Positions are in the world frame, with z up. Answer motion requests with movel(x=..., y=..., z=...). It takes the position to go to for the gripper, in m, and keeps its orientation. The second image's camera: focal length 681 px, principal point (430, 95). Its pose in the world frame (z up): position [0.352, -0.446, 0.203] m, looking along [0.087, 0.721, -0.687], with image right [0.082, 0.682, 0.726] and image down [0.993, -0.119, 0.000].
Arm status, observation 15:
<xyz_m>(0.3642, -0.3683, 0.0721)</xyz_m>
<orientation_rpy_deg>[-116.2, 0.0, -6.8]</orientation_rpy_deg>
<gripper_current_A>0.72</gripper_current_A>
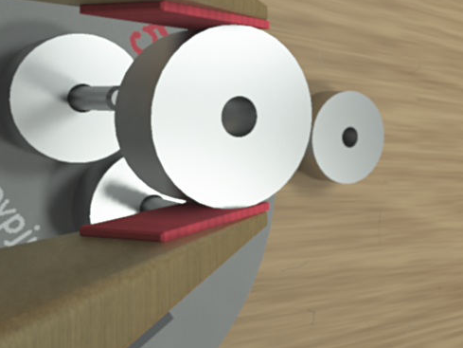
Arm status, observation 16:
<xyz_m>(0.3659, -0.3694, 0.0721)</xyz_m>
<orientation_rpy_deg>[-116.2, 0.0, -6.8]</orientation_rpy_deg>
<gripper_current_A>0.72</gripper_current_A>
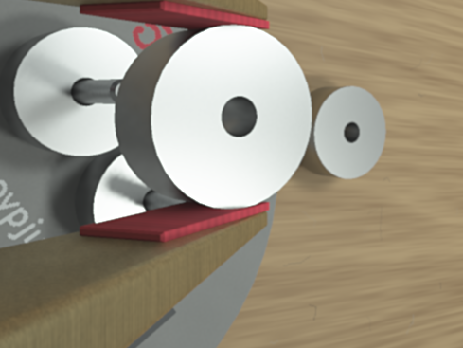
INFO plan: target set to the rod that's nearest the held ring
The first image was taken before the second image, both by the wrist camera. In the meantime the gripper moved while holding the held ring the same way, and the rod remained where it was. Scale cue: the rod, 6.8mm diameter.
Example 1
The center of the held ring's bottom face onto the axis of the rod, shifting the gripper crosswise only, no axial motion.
movel(x=0.3609, y=-0.3671, z=0.0721)
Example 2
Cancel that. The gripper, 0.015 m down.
movel(x=0.3659, y=-0.3694, z=0.0571)
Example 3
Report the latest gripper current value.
0.72 A
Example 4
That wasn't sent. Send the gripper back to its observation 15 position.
movel(x=0.3642, y=-0.3683, z=0.0721)
